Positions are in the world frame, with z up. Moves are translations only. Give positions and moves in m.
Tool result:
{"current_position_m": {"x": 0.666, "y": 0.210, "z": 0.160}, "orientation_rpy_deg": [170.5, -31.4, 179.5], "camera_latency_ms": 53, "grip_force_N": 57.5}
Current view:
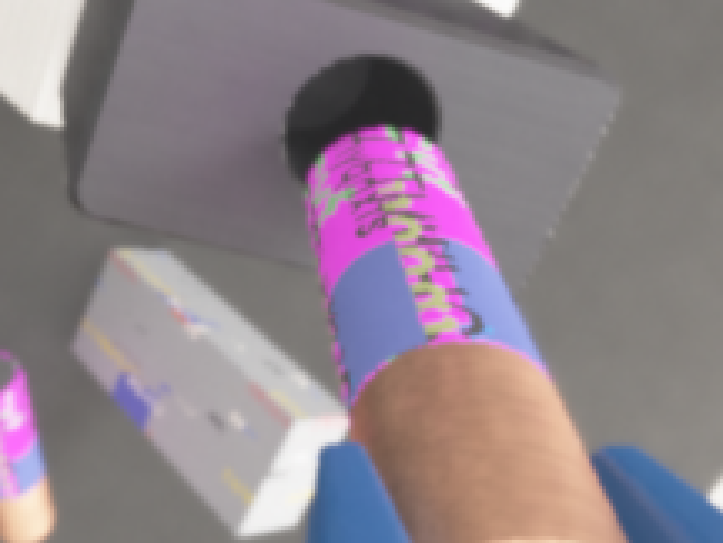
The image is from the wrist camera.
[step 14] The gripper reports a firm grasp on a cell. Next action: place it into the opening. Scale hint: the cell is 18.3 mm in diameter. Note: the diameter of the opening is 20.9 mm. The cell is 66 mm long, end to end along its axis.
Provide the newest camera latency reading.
53 ms

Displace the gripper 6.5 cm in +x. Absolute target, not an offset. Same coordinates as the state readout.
{"x": 0.731, "y": 0.210, "z": 0.160}
